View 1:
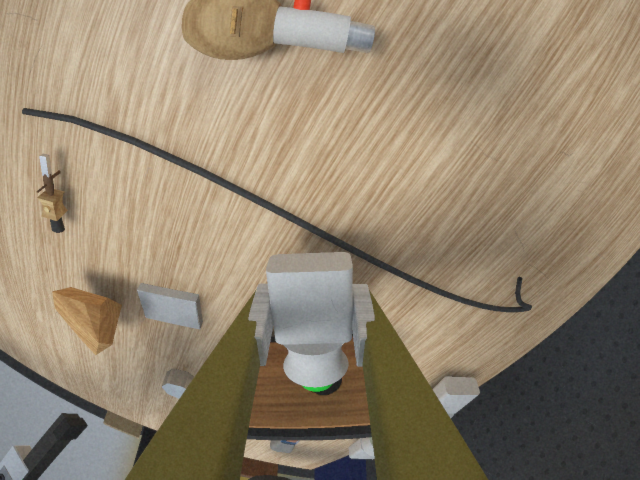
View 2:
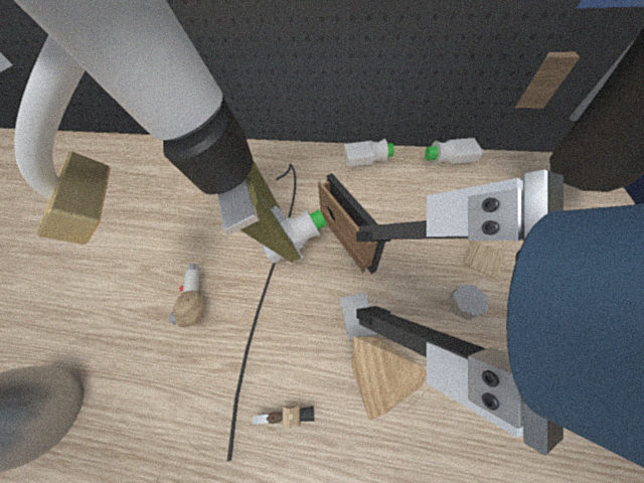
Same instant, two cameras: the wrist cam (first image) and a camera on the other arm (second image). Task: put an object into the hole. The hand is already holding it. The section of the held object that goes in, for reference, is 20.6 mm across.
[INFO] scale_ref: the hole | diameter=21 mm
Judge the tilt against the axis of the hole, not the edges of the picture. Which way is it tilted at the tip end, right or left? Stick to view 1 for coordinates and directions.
left
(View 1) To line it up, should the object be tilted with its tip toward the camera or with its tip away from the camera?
Tilt it 12° with its tip away from the camera.
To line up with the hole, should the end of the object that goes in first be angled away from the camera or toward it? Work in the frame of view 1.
away
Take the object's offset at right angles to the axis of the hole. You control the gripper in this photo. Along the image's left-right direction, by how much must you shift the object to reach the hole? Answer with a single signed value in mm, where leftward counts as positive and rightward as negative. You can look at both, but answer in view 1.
-4.1 mm
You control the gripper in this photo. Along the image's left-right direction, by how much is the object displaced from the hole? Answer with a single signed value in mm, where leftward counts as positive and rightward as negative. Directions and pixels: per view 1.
+4.1 mm
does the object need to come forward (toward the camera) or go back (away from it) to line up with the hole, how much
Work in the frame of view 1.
back, 4.6 mm
